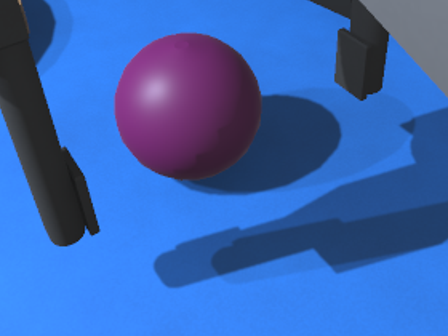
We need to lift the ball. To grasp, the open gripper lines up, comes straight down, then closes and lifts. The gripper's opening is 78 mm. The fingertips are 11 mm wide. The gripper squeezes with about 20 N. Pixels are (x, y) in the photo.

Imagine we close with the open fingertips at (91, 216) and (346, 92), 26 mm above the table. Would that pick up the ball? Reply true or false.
false
